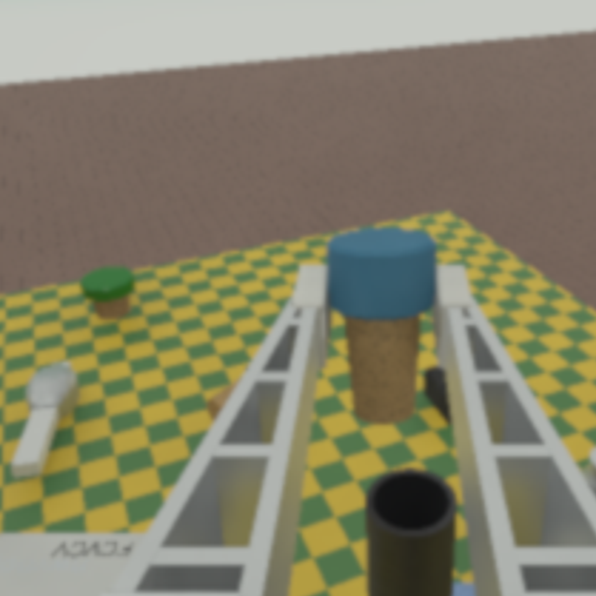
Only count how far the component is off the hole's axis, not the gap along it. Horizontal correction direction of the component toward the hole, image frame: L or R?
R
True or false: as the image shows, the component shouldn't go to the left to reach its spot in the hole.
True
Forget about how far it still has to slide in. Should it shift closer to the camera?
Yes
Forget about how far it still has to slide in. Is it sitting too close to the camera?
No
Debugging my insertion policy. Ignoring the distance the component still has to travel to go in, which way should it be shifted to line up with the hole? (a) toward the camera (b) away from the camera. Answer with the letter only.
a
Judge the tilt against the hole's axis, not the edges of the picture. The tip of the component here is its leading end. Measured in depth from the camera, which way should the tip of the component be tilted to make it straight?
Away from the camera
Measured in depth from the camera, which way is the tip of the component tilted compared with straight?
Toward the camera
